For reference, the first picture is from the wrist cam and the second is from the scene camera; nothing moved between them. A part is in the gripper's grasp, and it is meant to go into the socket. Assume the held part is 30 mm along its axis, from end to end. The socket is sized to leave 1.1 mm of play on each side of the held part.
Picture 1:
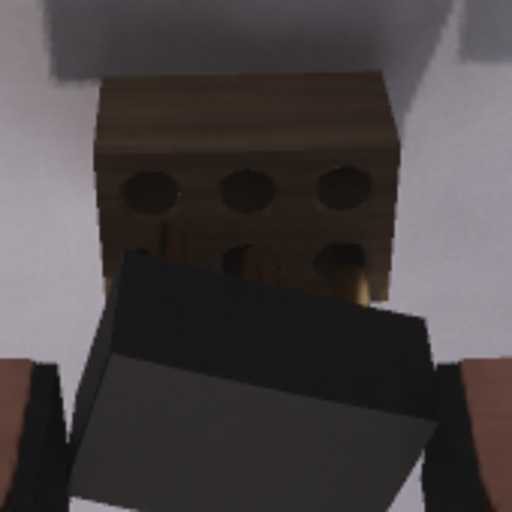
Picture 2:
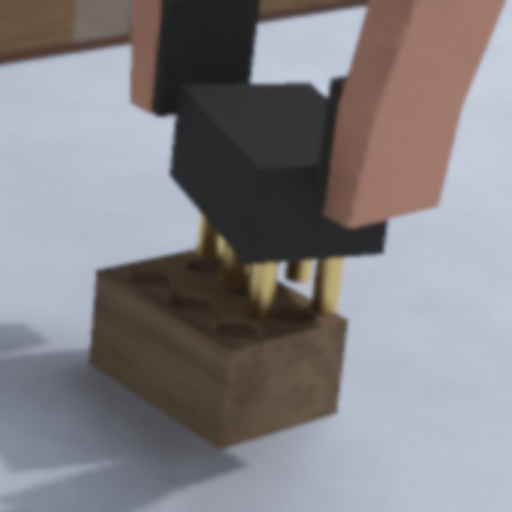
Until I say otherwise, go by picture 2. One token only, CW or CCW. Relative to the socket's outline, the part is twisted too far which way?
CW
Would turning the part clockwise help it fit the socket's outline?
No.
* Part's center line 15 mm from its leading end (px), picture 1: [246, 372]
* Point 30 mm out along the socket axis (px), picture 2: [238, 128]
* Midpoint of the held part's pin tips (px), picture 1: [246, 292]
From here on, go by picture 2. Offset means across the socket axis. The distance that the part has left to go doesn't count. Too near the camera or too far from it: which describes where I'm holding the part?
Too far from it.
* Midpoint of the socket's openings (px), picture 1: [247, 233]
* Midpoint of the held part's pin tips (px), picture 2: [265, 280]
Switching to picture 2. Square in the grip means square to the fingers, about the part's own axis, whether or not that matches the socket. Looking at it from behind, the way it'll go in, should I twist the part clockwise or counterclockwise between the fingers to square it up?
counterclockwise
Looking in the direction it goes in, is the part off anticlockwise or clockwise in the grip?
clockwise
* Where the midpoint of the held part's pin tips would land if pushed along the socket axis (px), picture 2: [264, 284]
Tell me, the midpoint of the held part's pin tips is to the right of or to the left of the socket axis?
Right
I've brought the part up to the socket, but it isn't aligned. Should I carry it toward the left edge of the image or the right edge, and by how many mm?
The left edge, 7.3 mm
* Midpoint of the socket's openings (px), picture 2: [221, 294]
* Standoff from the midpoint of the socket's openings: 0.8 mm
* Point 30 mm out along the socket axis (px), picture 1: [259, 406]
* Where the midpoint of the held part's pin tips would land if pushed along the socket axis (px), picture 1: [246, 288]
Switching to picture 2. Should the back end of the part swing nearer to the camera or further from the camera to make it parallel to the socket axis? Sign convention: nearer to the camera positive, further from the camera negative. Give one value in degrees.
-3
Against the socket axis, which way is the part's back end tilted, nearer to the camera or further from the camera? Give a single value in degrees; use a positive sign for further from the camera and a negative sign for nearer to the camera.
-3
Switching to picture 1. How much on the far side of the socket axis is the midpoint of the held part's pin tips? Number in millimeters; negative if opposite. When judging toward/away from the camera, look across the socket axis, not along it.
9.4
